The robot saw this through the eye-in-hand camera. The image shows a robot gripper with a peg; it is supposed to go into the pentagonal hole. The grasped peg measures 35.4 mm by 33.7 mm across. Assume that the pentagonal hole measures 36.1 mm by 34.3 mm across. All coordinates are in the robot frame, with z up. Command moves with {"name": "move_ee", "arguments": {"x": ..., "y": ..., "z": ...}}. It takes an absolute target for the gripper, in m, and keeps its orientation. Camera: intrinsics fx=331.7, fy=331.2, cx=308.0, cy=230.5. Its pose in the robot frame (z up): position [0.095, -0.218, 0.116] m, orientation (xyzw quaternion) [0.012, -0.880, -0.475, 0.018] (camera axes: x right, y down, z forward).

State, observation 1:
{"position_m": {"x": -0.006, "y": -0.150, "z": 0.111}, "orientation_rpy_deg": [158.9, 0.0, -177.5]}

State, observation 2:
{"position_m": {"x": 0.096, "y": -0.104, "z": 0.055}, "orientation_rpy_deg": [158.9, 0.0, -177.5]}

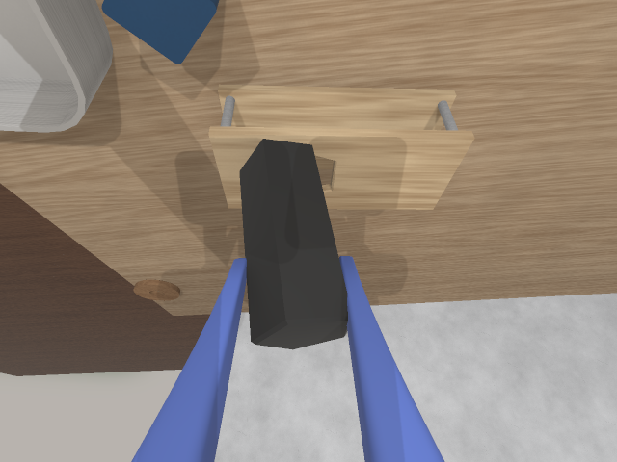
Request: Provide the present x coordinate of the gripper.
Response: 0.096

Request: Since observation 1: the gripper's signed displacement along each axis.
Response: {"x": 0.102, "y": 0.046, "z": -0.056}

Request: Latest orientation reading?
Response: [158.9, 0.0, -177.5]
